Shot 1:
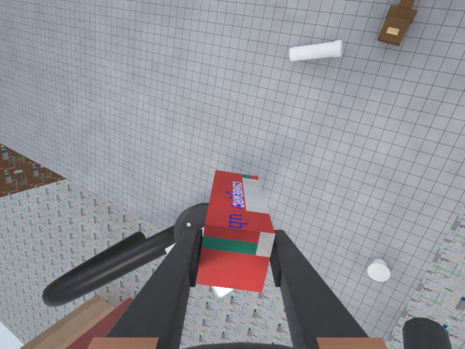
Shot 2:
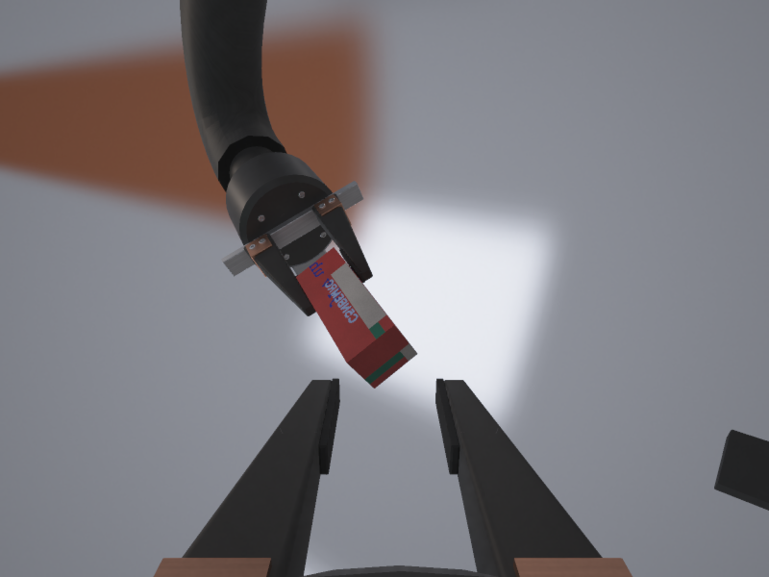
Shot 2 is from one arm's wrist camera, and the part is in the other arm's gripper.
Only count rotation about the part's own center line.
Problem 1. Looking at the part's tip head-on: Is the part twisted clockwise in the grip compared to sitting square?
No
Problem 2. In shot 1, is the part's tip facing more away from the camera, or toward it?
Away
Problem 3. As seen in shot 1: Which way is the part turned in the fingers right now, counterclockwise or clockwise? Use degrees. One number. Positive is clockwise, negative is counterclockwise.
9
